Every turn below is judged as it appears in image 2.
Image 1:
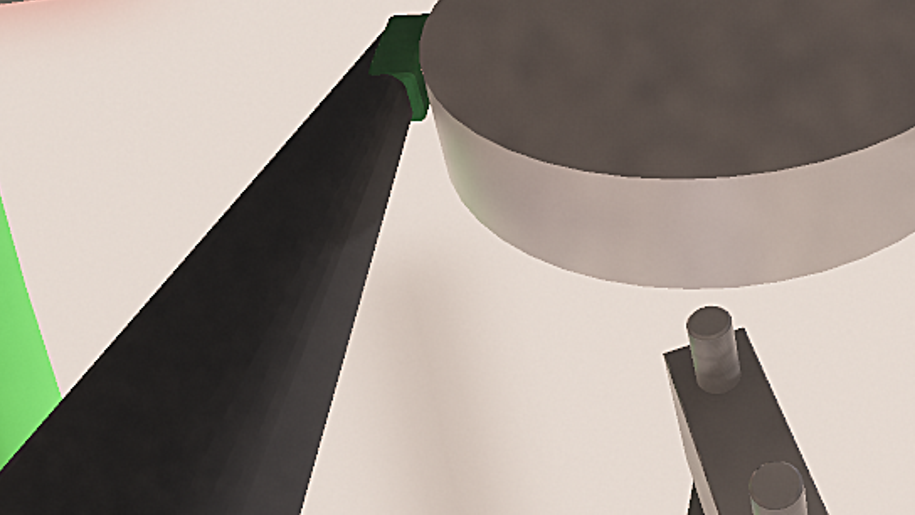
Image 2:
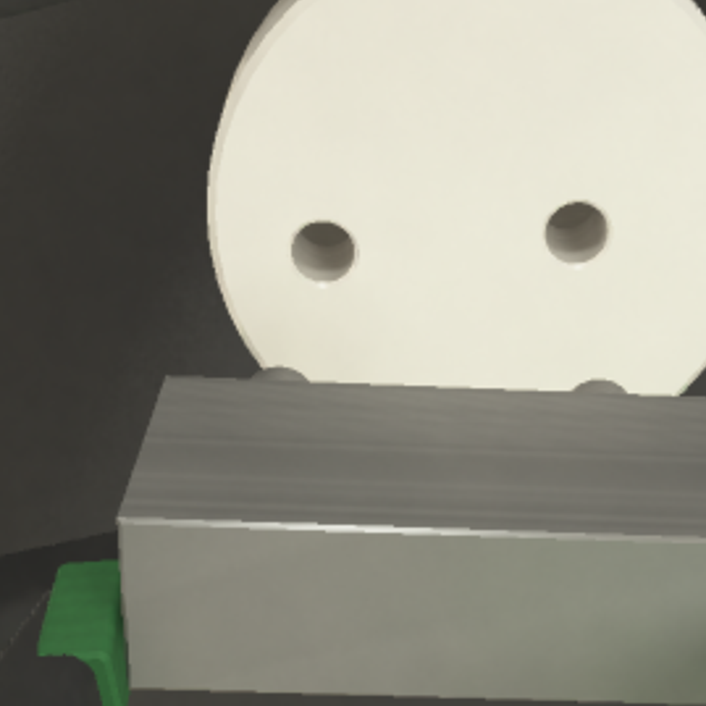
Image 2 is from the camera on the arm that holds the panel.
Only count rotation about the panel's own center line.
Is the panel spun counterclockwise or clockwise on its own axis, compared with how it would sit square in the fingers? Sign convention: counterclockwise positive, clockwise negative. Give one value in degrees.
-7
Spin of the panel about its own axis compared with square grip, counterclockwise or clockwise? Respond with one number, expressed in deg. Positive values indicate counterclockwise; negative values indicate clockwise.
-7
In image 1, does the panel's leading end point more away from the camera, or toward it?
toward
